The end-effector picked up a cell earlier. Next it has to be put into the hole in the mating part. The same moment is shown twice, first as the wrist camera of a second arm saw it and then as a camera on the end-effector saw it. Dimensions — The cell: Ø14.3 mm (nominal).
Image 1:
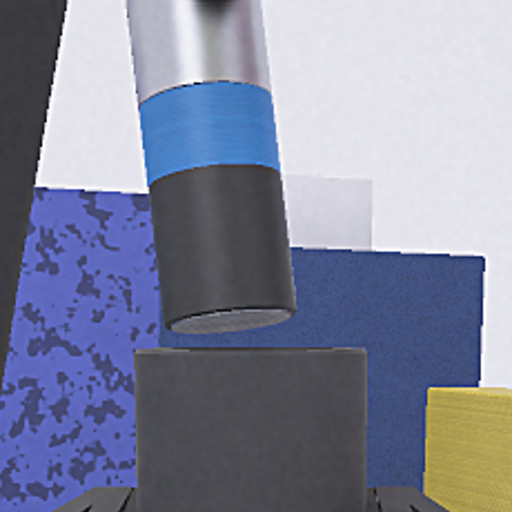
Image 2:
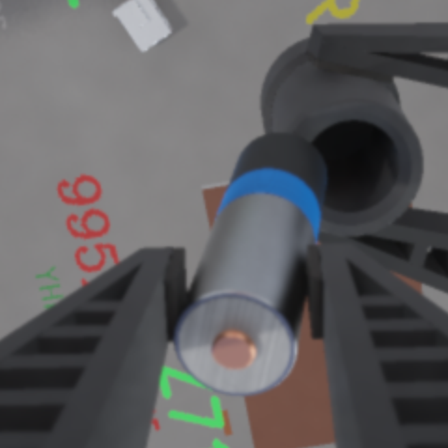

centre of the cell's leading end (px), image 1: (231, 322)
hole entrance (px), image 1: (250, 348)
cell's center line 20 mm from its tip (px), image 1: (209, 135)
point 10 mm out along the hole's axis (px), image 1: (250, 244)
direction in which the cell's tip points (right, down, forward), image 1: [0.12, 0.99, 0.02]
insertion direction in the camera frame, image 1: [0.00, 0.99, 0.17]
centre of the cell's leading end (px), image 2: (281, 174)
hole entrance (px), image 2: (352, 170)
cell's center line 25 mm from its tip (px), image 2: (261, 247)
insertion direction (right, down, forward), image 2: [-0.04, -0.43, 0.90]
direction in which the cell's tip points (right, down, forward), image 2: [0.12, -0.50, 0.86]
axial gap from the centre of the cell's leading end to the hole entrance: 2.5 mm
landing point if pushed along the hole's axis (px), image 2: (280, 169)
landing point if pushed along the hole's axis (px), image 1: (231, 346)
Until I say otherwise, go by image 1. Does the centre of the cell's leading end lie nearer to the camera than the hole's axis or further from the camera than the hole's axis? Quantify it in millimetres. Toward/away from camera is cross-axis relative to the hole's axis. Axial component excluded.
11.3 mm further
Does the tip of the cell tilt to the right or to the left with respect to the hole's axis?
right
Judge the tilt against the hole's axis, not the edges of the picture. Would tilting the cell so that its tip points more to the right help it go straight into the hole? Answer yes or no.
no
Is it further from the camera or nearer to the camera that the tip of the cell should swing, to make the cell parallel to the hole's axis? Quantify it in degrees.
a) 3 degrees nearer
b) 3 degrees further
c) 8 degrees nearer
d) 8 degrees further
d
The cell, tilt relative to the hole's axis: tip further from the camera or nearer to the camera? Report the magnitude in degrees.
8 degrees nearer
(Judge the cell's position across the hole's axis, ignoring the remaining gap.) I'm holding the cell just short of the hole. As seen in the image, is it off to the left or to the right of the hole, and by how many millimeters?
To the left, 2.0 mm
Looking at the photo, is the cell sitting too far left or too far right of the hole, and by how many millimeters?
Too far left, 2.0 mm
